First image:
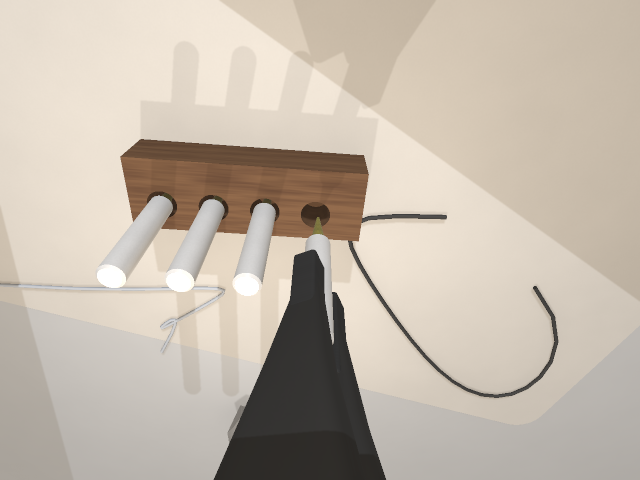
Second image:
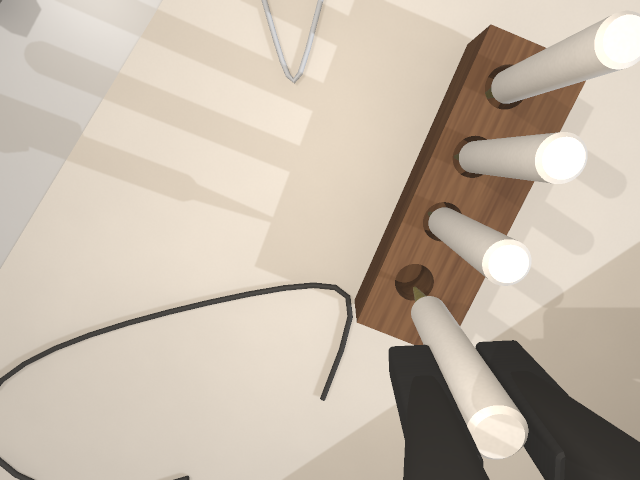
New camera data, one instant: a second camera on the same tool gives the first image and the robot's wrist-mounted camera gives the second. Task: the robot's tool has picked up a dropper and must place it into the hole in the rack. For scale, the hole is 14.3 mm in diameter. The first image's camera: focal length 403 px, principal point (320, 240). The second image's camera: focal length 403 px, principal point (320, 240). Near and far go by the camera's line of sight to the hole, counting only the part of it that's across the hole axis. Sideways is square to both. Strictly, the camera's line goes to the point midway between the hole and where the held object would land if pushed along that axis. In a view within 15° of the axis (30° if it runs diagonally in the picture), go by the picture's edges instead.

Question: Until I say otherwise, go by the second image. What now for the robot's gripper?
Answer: It's lined up and straight, so slide it straight in.
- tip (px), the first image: (318, 218)
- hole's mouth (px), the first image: (315, 215)
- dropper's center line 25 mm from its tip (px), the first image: (317, 247)
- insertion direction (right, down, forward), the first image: [0.00, -0.54, 0.84]
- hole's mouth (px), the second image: (414, 282)
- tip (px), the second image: (414, 288)
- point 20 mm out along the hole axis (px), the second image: (425, 301)
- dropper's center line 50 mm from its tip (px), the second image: (452, 354)
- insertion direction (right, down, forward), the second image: [0.04, -0.21, 0.98]
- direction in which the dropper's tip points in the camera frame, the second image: [0.05, -0.21, 0.98]
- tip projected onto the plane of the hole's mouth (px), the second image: (413, 285)
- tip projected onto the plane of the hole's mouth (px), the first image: (318, 214)
